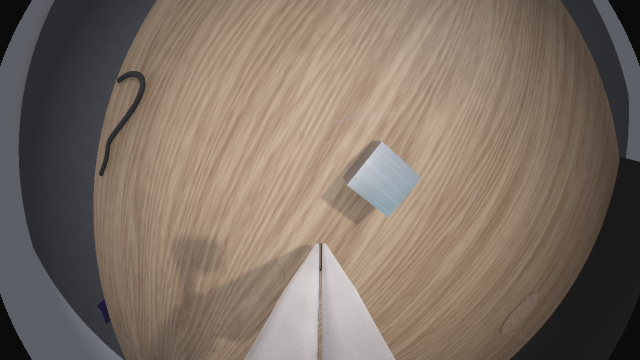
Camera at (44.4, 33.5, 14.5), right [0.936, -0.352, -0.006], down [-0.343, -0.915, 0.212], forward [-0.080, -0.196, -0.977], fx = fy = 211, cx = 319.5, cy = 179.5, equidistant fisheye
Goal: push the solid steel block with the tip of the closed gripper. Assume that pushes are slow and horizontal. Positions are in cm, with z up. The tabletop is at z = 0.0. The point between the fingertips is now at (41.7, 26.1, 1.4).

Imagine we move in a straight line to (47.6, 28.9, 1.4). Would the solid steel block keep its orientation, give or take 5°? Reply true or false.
false
